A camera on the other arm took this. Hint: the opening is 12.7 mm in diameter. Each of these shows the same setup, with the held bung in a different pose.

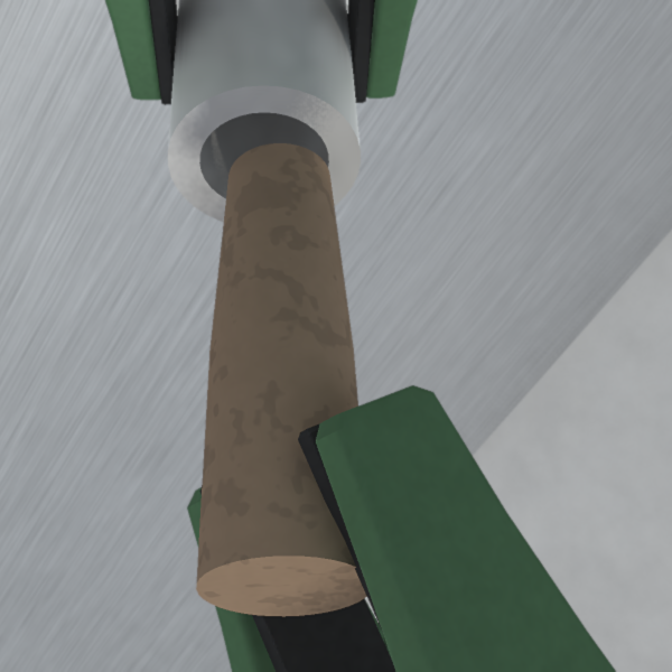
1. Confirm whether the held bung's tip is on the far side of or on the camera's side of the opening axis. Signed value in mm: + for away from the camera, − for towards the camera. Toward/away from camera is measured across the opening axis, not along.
0.9
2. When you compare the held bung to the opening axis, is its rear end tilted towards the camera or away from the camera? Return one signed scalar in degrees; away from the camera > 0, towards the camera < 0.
3
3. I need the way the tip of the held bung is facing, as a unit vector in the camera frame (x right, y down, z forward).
[-0.02, -0.83, 0.55]

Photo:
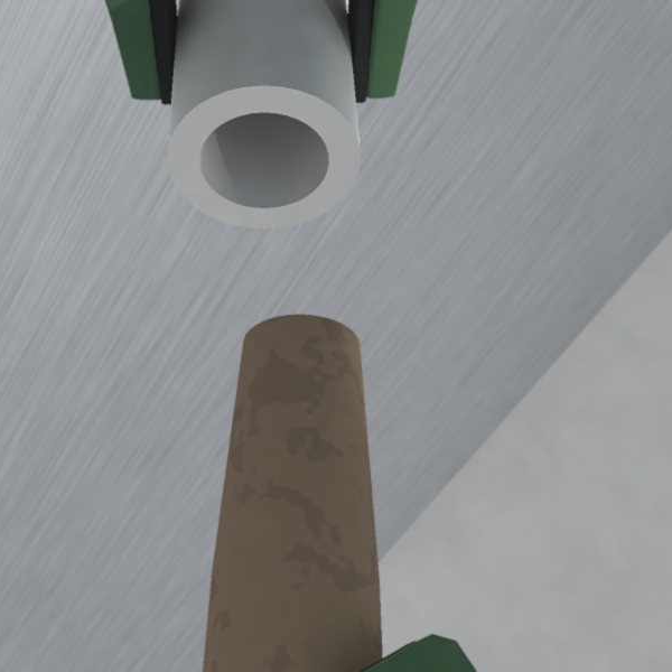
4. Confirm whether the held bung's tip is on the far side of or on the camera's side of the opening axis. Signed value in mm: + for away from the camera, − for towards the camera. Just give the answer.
0.6
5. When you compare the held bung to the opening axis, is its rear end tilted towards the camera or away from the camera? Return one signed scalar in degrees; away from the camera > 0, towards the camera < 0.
4
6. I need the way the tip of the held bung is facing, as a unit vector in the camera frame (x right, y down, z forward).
[0.03, -0.85, 0.53]

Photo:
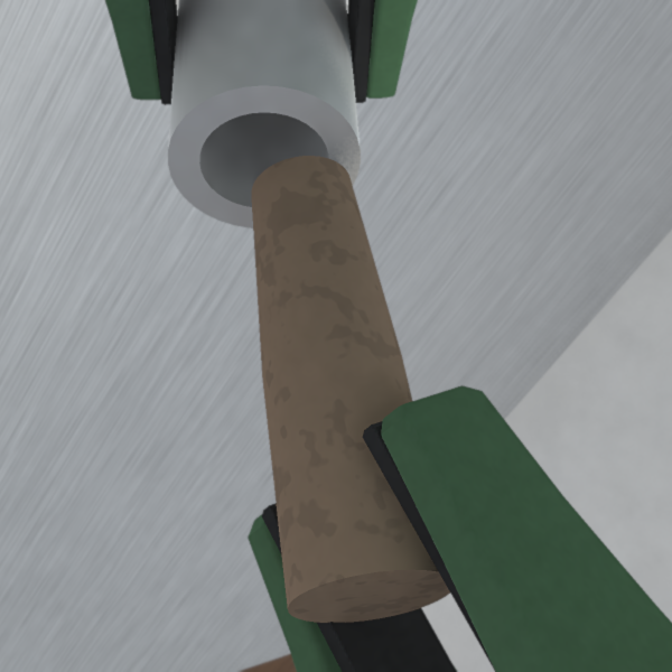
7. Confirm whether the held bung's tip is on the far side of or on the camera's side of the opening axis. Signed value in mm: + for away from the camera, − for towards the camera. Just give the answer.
2.4
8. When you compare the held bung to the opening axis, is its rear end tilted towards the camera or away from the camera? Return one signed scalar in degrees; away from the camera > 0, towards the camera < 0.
6
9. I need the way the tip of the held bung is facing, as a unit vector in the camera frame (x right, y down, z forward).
[-0.13, -0.85, 0.51]

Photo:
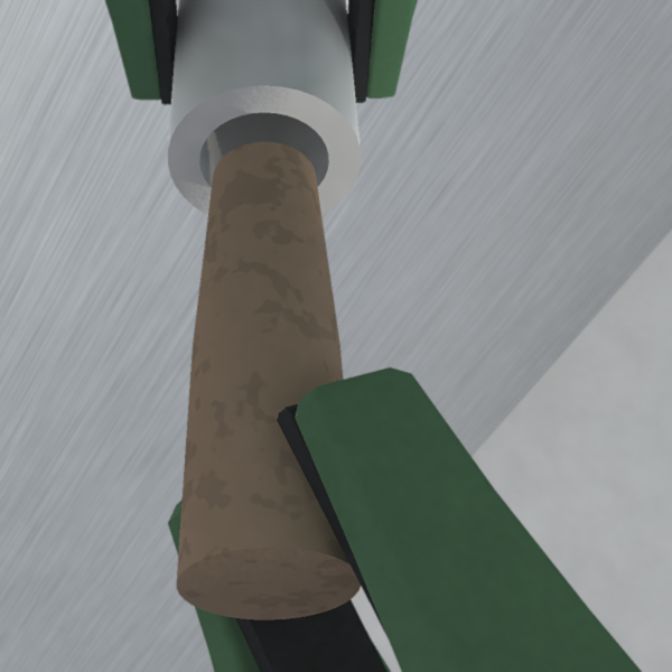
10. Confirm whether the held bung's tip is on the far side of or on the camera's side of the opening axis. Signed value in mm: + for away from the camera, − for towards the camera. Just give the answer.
0.0
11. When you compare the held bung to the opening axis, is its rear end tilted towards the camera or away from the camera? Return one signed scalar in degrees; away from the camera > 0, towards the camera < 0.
0
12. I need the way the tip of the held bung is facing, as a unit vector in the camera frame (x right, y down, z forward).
[-0.02, -0.80, 0.60]

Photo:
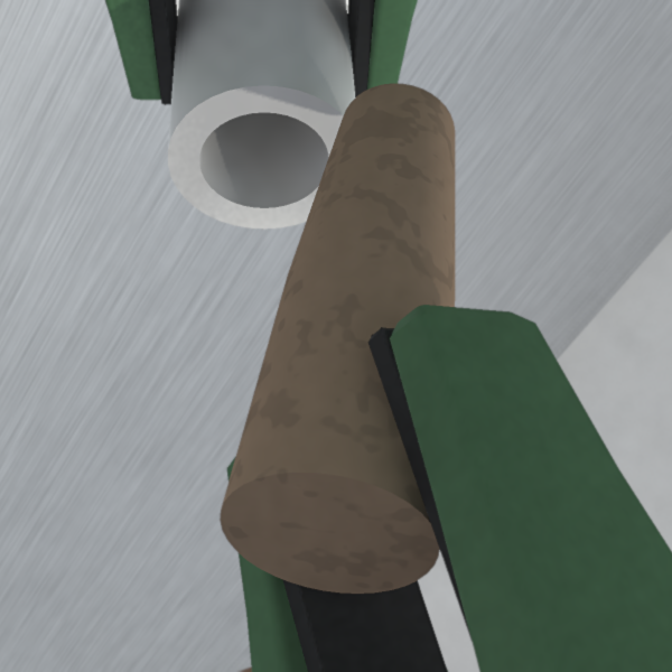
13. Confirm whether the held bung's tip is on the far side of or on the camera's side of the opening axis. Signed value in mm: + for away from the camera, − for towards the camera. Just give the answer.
-7.8
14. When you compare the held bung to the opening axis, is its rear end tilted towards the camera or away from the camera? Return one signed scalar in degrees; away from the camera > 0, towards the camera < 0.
-7
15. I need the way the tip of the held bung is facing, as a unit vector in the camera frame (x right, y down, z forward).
[0.17, -0.73, 0.66]

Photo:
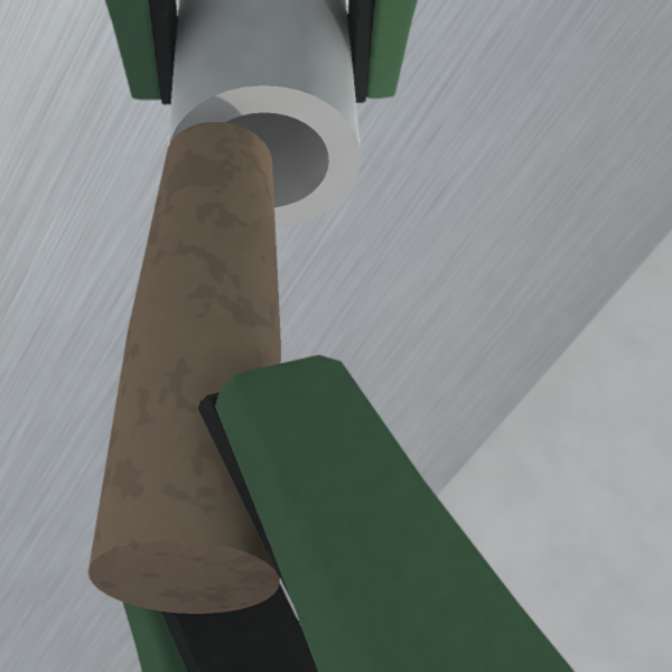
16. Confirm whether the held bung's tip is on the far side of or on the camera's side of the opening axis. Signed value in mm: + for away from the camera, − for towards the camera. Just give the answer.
-2.6
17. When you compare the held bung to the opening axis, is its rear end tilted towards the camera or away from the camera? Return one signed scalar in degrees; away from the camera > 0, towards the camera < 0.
1
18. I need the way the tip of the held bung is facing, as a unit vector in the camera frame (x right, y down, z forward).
[0.02, -0.81, 0.58]

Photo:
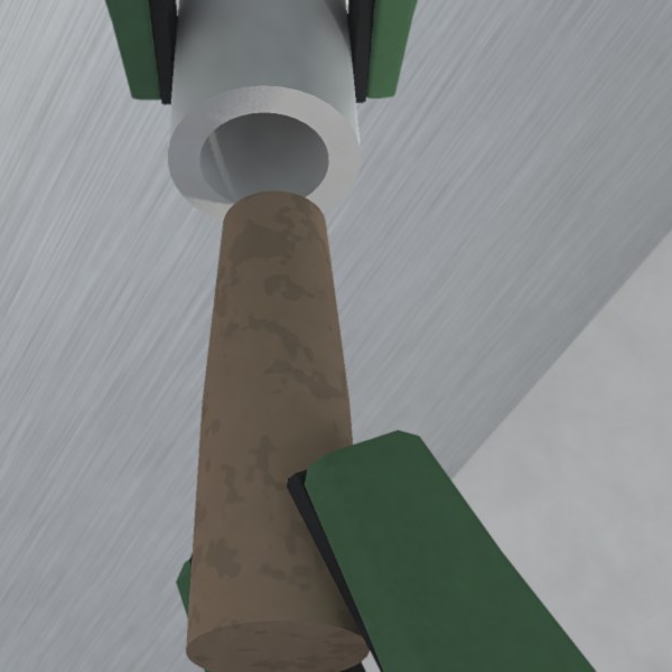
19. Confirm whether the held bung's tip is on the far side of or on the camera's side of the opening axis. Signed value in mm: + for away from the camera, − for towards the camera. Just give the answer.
2.6
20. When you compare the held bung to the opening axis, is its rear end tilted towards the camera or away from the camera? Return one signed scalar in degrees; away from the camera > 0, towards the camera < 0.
1
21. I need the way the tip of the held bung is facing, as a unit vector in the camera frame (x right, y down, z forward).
[-0.02, -0.81, 0.58]
